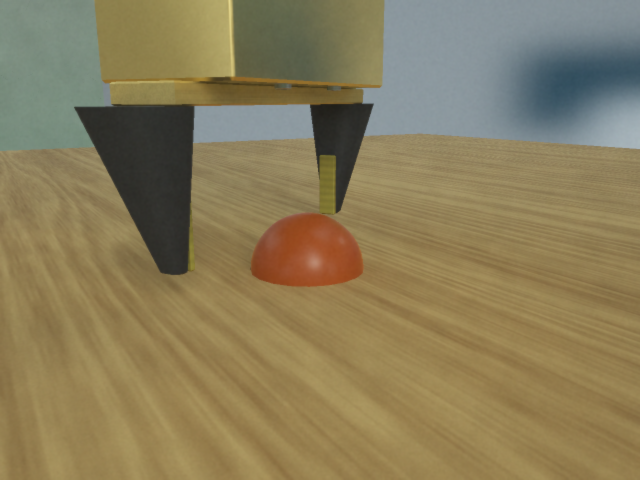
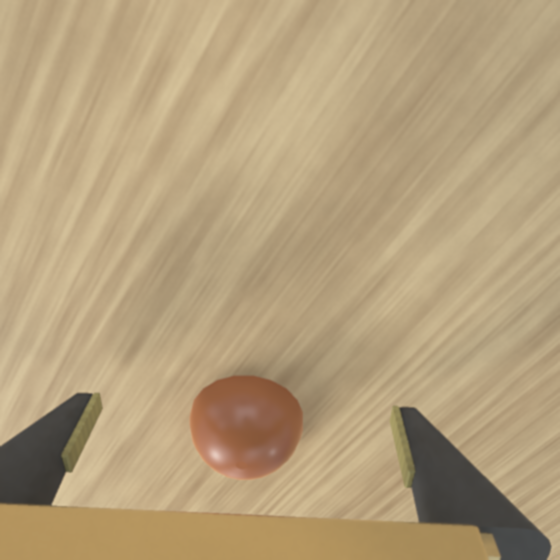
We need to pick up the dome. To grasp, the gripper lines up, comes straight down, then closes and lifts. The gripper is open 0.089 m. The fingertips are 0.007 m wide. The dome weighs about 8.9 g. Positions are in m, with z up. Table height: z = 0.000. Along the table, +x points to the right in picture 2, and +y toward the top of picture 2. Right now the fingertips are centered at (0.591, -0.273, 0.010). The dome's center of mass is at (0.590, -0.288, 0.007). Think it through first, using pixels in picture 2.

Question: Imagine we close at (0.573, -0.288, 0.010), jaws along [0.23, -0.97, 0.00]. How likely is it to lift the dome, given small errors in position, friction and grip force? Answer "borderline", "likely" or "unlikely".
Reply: Open fingertips: (140, 328) and (230, 524)
Their height above the table: 0.010 m
Way in: clear.
The fingers overlap it by 0.004 m from their tips.
They meet a corner or a slope.
That's too steep for friction to hold.
Answer: unlikely
